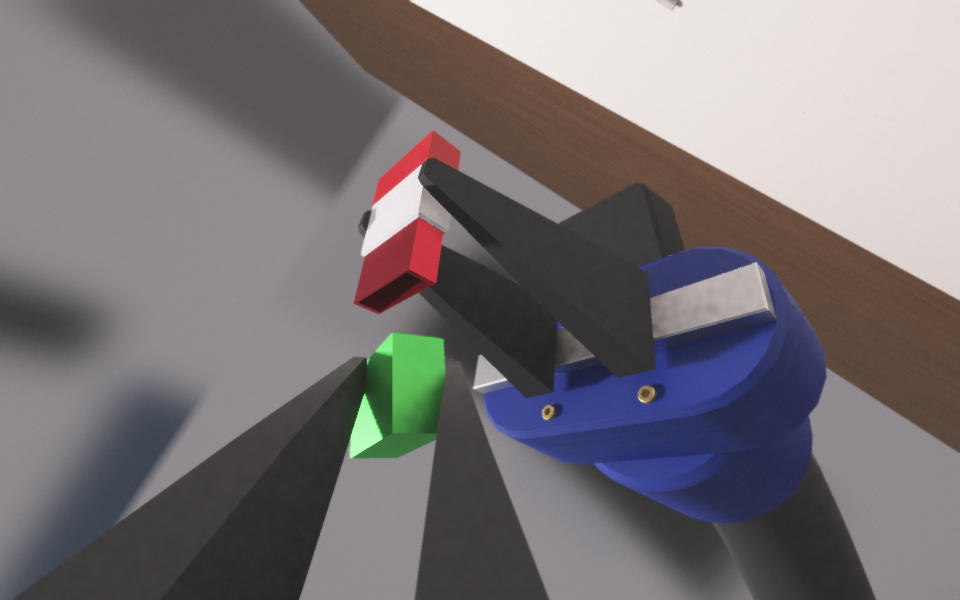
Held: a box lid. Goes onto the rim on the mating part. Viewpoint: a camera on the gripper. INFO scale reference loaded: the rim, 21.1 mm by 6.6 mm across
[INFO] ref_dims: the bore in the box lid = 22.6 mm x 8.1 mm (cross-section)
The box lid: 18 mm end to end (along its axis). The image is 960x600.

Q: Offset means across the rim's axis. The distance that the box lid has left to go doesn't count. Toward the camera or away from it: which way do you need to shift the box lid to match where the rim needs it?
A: Toward

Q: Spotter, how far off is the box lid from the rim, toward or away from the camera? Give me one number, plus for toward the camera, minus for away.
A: -4.7 mm

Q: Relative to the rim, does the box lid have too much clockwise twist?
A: No.

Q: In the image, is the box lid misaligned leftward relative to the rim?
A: No

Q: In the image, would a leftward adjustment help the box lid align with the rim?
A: Yes

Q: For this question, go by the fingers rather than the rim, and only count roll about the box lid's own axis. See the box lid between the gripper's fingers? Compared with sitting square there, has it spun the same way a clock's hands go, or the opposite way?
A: It has spun the same way as a clock's hands, by 27°.

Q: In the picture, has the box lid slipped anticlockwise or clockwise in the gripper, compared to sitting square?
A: clockwise

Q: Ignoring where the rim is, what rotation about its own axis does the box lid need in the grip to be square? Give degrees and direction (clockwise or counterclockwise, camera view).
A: 27° counterclockwise

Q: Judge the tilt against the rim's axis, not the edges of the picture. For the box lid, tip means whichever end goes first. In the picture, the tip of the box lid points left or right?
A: left
